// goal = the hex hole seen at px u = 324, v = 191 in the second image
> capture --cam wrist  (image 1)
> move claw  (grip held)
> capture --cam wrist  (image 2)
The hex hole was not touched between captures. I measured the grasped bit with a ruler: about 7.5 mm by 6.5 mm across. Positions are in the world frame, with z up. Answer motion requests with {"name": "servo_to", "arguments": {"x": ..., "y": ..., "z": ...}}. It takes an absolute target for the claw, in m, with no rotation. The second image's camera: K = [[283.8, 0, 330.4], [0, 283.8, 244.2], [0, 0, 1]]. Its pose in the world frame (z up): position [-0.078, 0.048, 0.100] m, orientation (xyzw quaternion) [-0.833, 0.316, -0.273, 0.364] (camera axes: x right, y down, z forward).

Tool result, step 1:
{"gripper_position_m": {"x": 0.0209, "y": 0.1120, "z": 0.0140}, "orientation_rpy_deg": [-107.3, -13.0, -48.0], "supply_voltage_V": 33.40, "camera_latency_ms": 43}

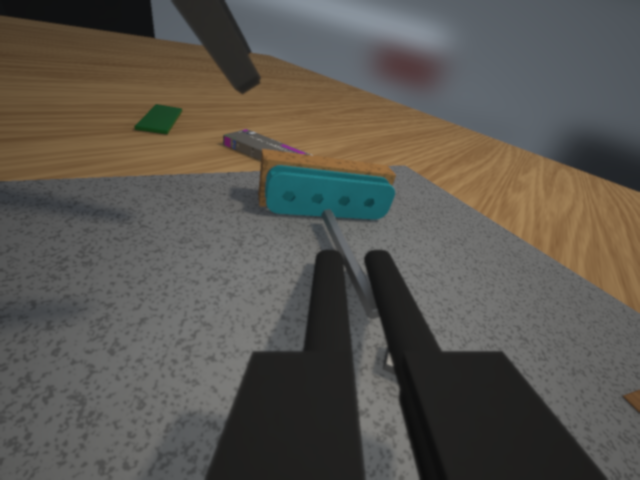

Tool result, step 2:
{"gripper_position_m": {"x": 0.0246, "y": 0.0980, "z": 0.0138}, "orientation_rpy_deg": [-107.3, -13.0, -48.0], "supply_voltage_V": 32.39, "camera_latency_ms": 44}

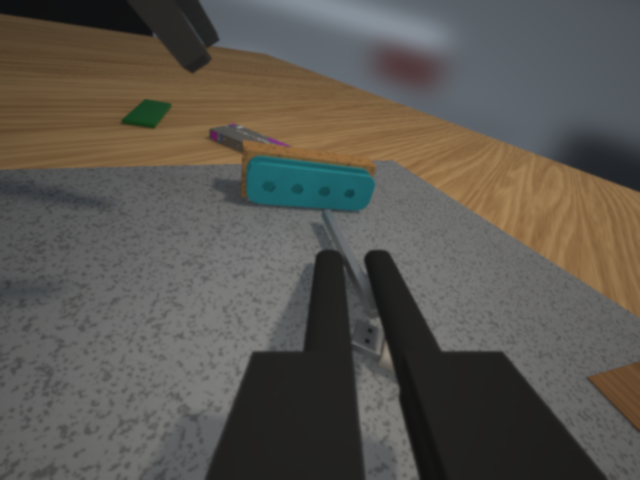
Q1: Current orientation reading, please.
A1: [-107.3, -13.0, -48.0]

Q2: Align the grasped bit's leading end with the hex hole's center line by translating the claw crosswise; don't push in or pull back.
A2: {"name": "servo_to", "arguments": {"x": 0.0252, "y": 0.0976, "z": 0.0199}}
